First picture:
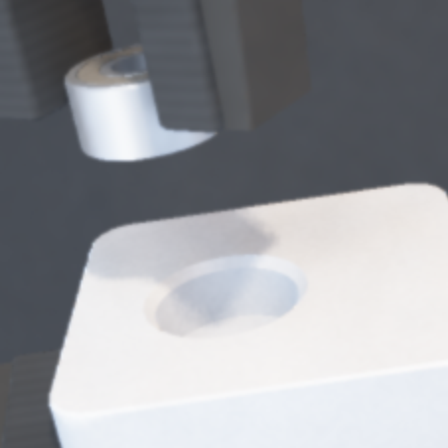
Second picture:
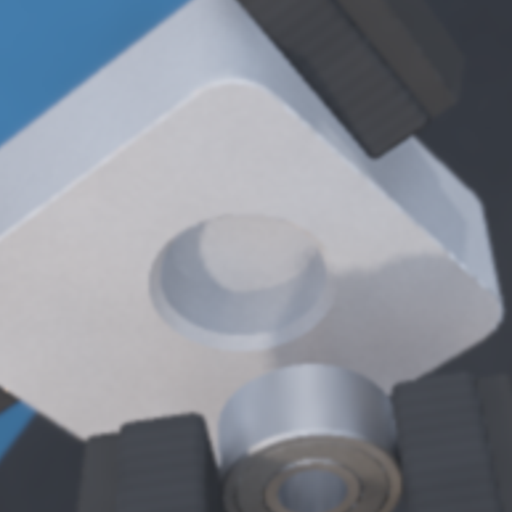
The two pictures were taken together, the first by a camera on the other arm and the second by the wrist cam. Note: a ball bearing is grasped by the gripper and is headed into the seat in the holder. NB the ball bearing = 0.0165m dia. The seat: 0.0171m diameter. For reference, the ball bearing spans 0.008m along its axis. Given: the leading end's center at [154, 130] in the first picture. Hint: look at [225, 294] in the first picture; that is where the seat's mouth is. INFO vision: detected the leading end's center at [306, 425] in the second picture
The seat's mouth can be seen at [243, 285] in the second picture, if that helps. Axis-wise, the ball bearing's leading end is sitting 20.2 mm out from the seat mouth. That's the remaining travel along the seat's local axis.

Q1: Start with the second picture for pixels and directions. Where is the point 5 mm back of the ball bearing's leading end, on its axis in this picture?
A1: [310, 466]

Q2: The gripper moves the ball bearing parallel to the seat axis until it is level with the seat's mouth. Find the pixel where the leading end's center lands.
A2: [296, 277]

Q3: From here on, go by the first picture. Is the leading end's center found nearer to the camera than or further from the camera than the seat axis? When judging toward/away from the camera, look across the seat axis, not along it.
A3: Further

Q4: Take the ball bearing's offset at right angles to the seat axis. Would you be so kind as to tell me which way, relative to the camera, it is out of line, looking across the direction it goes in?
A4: Away from the camera

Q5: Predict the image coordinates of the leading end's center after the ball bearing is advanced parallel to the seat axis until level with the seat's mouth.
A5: [187, 288]

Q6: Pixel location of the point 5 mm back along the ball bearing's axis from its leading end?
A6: [145, 88]

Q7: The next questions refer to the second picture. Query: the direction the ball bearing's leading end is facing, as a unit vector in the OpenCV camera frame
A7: [-0.11, -0.67, 0.74]

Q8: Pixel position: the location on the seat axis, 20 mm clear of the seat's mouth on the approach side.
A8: [248, 432]

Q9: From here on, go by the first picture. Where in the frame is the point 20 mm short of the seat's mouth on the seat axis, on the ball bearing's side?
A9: [194, 135]

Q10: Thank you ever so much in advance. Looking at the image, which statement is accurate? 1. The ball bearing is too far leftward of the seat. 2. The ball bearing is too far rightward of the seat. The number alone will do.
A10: 1

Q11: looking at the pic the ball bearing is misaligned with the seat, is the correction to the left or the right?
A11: to the right
